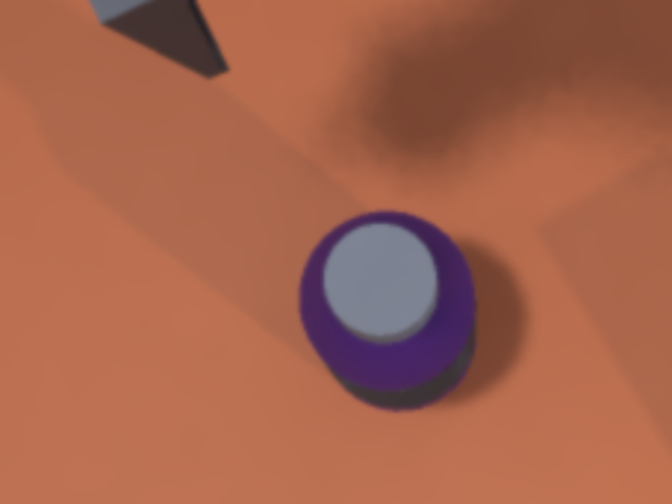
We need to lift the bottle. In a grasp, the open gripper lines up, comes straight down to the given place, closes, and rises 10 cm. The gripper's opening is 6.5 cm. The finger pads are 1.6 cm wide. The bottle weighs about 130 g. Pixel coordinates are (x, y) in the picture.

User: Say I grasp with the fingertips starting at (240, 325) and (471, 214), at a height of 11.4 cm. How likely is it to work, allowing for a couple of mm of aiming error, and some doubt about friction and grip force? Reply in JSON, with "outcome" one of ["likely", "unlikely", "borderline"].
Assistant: {"outcome": "likely"}
